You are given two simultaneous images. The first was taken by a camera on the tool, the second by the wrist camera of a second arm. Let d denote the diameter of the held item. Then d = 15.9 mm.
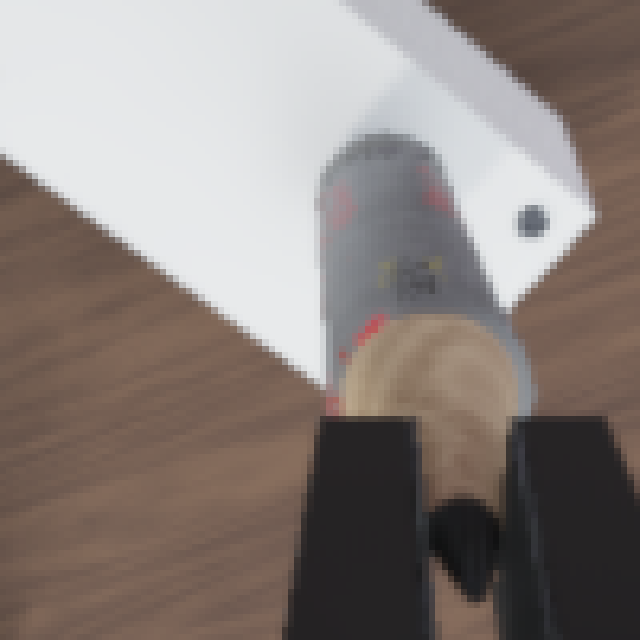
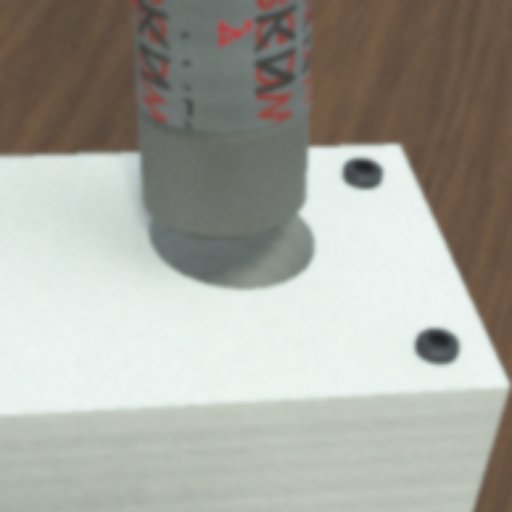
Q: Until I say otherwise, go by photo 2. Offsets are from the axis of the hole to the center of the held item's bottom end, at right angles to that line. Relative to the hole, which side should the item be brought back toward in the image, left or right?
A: Right
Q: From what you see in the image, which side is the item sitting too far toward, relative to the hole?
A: The left
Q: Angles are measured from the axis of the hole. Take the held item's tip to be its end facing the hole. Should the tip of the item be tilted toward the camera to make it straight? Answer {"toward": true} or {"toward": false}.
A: {"toward": false}
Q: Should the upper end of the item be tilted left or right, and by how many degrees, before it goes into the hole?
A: Right, 7.7 degrees
